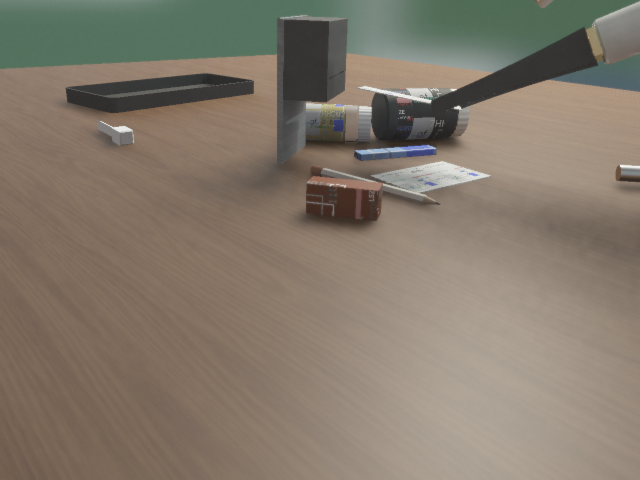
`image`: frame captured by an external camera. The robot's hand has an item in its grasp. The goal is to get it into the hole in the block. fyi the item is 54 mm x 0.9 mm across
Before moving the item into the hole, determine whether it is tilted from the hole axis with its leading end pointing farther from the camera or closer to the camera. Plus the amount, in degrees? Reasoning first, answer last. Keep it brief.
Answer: If it were straight, the item would be seen about 79° from end-on
It's seen about 83° from end-on
Its tail end leans 83 - 79 = 4° farther from the camera, so its leading end points closer to the camera
Answer: 4° closer
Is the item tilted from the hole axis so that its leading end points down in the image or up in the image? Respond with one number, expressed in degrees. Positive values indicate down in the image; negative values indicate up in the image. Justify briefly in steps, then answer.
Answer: Leading end at [361, 87]
50 mm back along its center line: [418, 99]
If it were straight, that would be at [419, 91]
The difference has a component of 8.6 px down in the image
At about 1.21 px/mm, that's 8.6 / 1.21 = 7.1 mm
Its tail end leans asin(7.1 / 50) = 8° that way, so its leading end points up in the image
Answer: -8
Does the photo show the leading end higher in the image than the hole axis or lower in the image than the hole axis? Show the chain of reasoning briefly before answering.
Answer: Leading end at [361, 87], hole at [336, 74]
Gap along the axis ≈ 21.5 mm
Pushed straight in, it lands at [337, 85]
Its miss has a component of 10.9 px down in the image
Scale that way ≈ 1.19 px/mm
Offset = 10.9 / 1.19 = 9.2 mm
Answer: Lower
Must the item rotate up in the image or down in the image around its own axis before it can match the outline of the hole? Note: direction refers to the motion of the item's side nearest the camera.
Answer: Down
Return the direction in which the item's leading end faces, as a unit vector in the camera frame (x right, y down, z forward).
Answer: [-0.96, -0.24, 0.13]
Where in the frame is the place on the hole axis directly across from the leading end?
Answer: [361, 76]
